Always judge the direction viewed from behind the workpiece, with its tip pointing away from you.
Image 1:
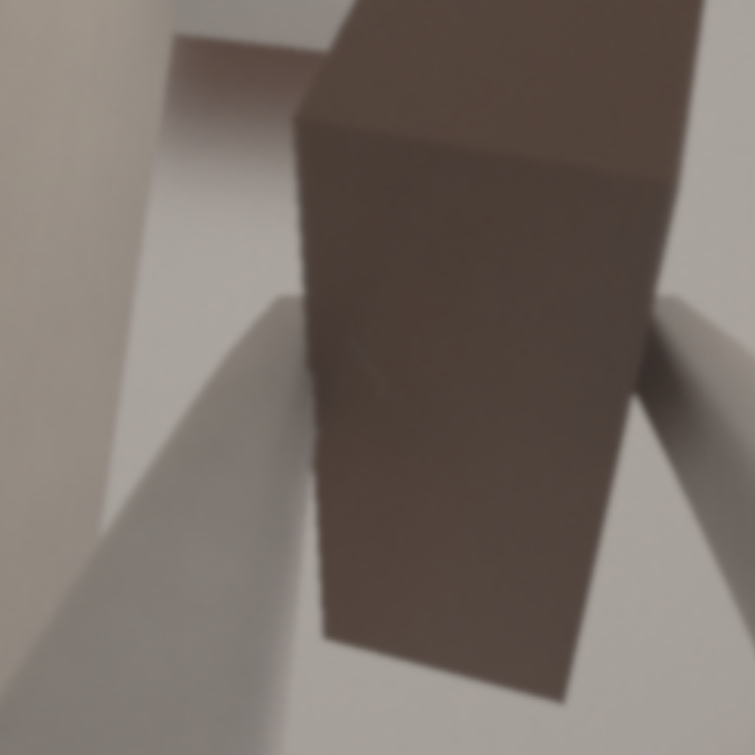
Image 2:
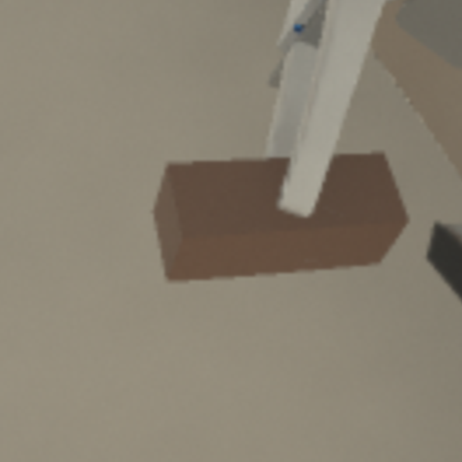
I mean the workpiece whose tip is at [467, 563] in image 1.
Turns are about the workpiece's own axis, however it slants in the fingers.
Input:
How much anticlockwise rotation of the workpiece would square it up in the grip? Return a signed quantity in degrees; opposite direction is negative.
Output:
15.7
